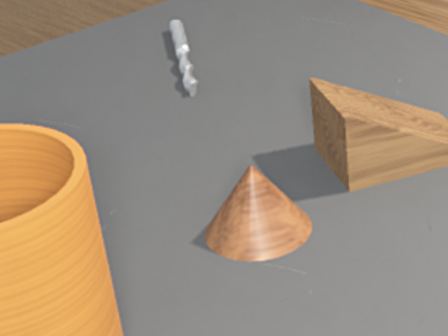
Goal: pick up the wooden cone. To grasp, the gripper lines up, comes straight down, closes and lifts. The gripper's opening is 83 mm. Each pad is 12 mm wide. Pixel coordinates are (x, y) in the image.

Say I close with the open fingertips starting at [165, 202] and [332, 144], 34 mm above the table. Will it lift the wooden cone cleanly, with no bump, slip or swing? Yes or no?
No
